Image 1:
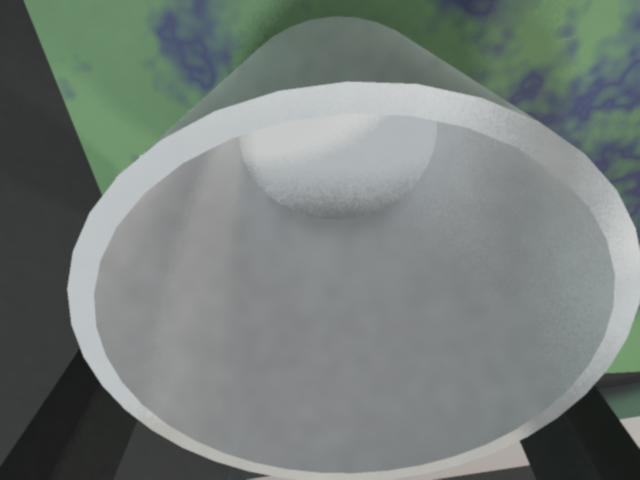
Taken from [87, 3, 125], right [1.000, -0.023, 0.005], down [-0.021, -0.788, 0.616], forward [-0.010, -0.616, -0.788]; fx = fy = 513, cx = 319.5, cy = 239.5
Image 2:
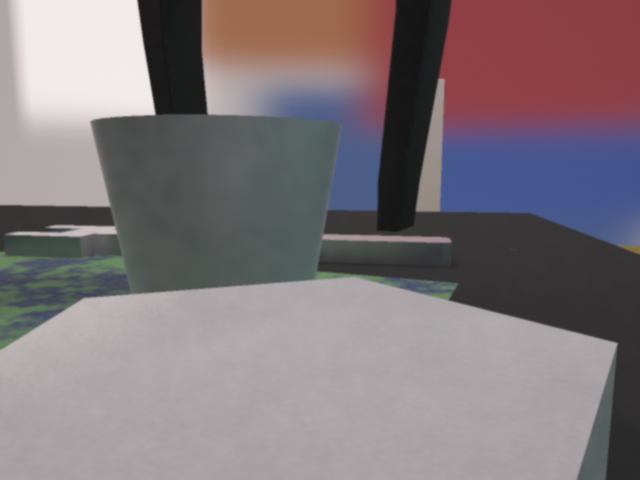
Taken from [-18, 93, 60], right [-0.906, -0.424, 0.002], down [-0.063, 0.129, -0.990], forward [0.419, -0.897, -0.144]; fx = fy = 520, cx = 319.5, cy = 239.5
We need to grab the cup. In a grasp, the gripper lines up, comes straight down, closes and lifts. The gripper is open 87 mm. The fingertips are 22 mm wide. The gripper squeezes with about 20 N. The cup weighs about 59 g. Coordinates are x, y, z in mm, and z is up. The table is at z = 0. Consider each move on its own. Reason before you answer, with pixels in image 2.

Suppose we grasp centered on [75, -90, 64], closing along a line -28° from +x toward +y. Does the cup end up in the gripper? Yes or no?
Open fingertips: [250, 155] and [381, 151]
Their height above the table: 64 mm
Way in: clear.
The fingers overlap it by 9 mm from their tips.
They meet a corner or a slope.
That's too steep for friction to hold.
Answer: No

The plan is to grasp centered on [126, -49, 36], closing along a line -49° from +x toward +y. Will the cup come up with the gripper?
Open fingertips: [136, 217] and [119, 246]
Their height above the table: 36 mm
Way in: a finger hits the cup at [118, 118].
Answer: No
